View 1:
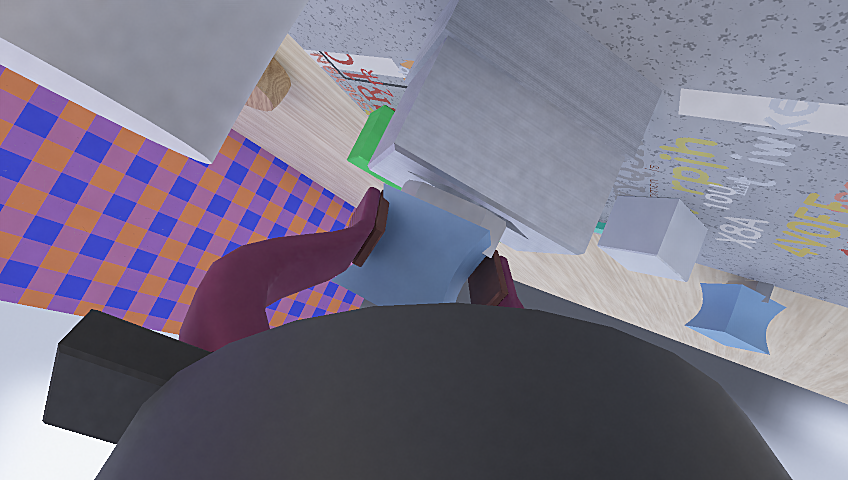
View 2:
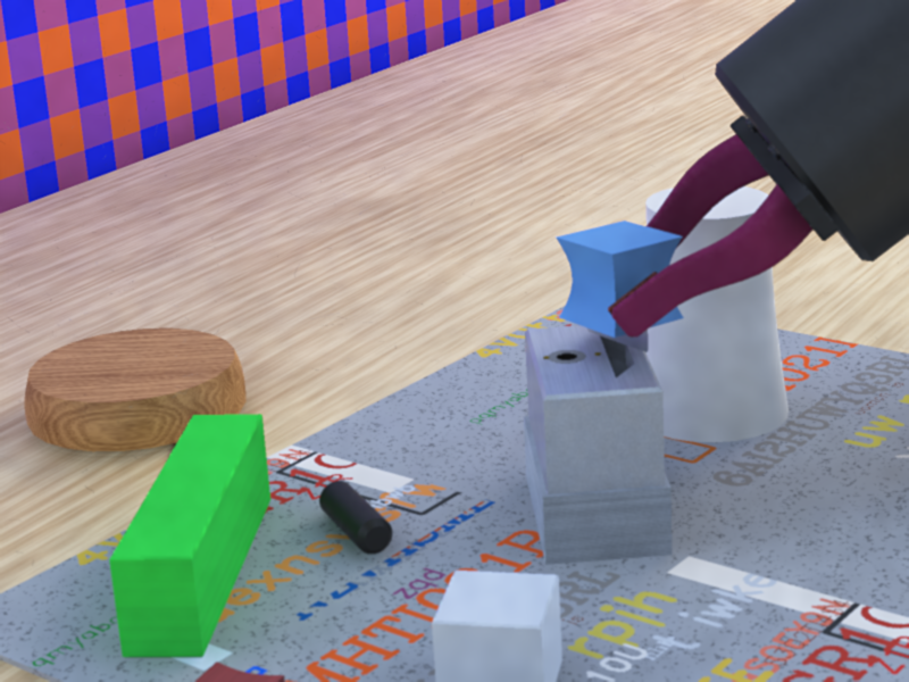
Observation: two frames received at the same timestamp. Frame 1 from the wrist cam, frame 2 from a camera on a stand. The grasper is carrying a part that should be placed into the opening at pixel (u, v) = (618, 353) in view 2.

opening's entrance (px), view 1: (475, 205)
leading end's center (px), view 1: (455, 197)
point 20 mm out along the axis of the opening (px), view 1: (445, 270)
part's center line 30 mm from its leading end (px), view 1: (403, 297)
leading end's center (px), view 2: (621, 340)
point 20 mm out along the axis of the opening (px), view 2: (616, 293)
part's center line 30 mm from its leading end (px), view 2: (618, 250)
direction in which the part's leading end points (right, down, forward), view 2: [0.06, 0.95, 0.31]
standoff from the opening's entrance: 1.4 mm
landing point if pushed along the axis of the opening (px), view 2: (621, 344)
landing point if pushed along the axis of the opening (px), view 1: (457, 193)
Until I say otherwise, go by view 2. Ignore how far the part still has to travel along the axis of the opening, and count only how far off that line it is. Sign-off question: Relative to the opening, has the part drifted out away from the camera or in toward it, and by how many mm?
Out away from the camera, 7.3 mm
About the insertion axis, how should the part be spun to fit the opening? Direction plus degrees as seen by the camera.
CW 31°
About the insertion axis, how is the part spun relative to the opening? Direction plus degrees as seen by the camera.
CCW 31°
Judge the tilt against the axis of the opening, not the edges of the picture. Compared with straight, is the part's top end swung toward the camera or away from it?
The top end is swung away from the camera.
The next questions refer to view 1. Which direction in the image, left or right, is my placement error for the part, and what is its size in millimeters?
Left, 6.0 mm
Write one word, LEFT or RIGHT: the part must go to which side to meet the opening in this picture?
RIGHT
